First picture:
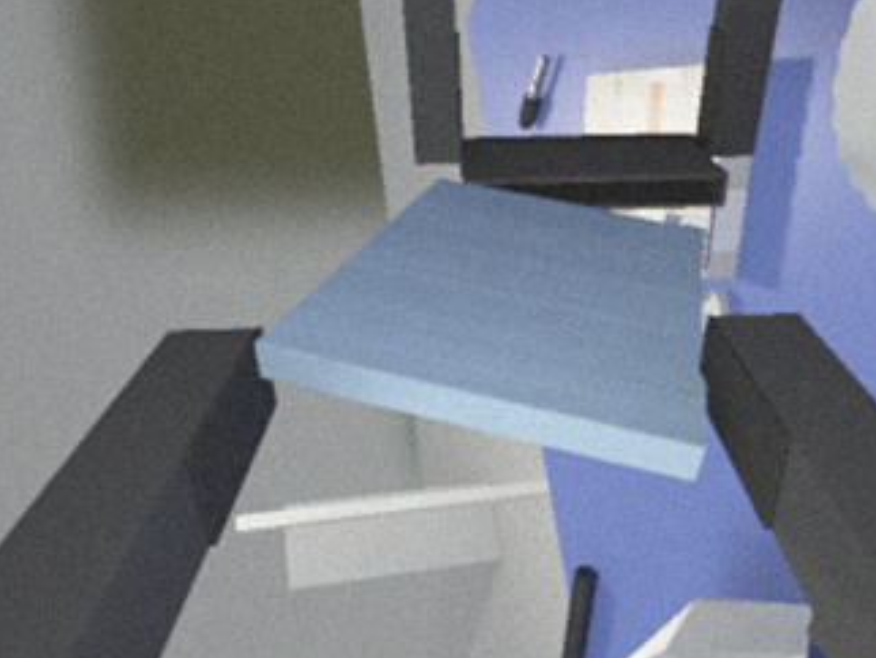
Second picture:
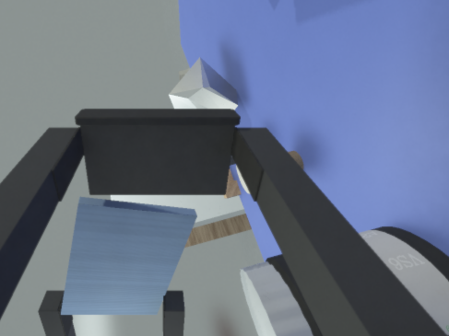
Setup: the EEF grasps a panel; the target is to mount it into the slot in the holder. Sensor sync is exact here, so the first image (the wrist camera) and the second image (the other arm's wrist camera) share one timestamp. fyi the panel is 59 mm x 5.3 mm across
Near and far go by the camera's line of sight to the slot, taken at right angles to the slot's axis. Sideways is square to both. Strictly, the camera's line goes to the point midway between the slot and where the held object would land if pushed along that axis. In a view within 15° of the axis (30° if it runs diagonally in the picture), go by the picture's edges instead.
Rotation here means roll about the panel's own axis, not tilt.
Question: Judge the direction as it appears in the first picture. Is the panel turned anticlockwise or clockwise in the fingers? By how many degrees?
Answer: 8° clockwise
